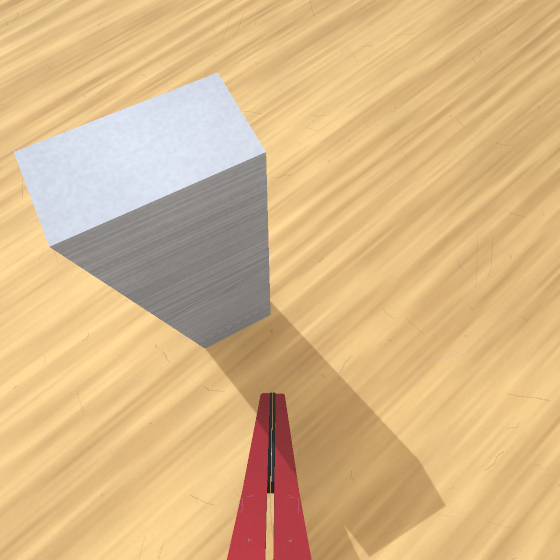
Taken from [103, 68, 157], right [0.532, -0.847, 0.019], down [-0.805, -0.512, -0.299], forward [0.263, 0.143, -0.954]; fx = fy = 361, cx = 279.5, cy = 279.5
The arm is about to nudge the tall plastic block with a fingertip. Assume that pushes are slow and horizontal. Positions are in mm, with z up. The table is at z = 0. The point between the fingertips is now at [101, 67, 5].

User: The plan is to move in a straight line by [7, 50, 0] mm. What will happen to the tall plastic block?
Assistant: It slides, and turns clockwise by about 40° (seen from above).
